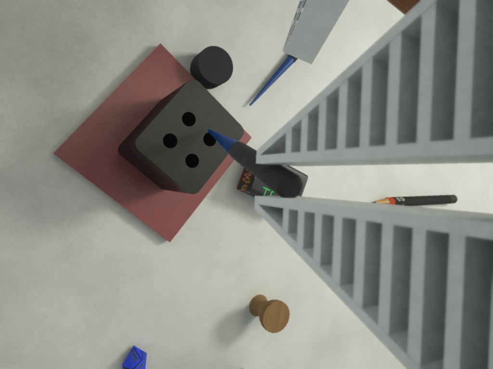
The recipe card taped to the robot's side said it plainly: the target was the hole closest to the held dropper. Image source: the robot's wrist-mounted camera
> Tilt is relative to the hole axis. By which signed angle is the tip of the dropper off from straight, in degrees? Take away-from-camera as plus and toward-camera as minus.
+13°
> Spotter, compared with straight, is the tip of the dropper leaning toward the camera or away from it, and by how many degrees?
Away from the camera, 13°
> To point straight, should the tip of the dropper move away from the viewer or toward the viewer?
toward
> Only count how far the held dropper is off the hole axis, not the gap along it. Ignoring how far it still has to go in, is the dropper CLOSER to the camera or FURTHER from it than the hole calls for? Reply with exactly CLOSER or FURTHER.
CLOSER
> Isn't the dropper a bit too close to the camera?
Yes
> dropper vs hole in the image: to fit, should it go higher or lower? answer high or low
low
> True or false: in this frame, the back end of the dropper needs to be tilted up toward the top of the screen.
True
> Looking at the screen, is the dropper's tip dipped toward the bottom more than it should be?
No
